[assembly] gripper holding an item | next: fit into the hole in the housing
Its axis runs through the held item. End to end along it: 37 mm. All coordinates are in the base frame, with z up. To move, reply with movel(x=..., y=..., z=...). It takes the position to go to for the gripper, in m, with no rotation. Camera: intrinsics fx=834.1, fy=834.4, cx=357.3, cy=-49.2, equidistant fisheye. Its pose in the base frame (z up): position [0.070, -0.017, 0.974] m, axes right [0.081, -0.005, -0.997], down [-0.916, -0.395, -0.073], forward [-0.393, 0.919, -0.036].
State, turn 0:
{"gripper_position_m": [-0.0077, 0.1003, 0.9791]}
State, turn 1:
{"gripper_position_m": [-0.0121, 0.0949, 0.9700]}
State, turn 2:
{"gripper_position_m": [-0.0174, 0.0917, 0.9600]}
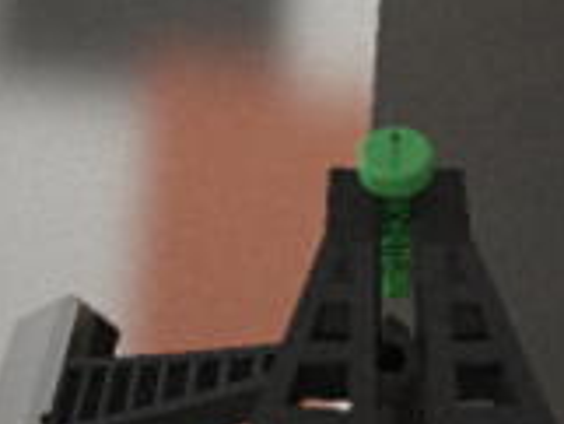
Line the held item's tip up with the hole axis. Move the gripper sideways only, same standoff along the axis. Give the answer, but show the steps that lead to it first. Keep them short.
Now at [-0.0174, 0.0917, 0.9600]
Move by [-0.0003, -0.0026, 0.0002]
x: -0.0174 - 0.0003 = -0.0177
y: 0.0917 - 0.0026 = 0.0891
z: 0.9600 + 0.0002 = 0.9602
Final answer: movel(x=-0.0177, y=0.0891, z=0.9602)
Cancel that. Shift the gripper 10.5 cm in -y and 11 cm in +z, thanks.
movel(x=-0.0174, y=-0.0133, z=1.0700)
